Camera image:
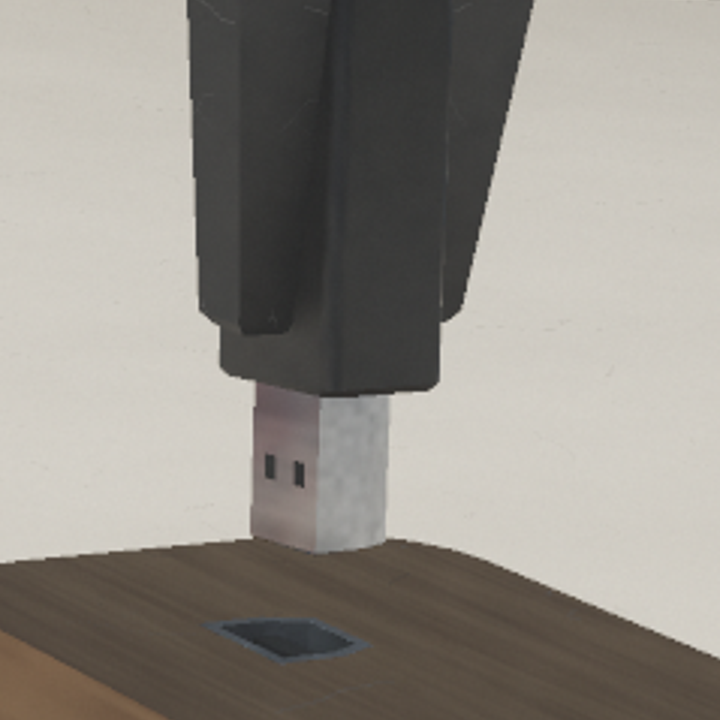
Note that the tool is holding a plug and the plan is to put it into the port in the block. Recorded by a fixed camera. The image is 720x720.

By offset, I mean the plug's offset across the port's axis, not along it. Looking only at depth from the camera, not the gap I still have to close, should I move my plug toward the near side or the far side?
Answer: Toward the far side.
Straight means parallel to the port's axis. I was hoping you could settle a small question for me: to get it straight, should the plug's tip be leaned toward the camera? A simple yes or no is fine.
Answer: No
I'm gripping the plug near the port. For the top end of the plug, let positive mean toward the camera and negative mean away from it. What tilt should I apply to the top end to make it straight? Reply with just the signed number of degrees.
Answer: 4
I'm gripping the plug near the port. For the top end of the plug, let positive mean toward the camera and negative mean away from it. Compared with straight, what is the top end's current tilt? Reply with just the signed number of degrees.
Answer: -4
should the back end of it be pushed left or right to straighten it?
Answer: right
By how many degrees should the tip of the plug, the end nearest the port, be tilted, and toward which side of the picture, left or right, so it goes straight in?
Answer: 3° to the left
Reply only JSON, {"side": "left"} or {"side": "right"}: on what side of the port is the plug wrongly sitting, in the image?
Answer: {"side": "right"}
